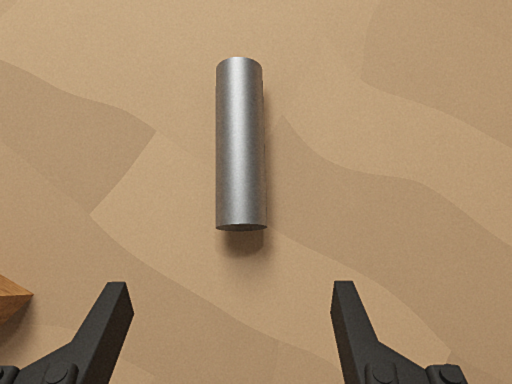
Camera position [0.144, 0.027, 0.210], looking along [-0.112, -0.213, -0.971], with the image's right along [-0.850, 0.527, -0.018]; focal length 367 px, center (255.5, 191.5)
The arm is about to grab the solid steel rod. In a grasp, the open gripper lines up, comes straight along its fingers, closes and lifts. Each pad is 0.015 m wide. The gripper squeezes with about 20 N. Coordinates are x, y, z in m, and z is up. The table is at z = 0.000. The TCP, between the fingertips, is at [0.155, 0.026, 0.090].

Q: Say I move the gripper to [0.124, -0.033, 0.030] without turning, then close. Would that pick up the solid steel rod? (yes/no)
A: no
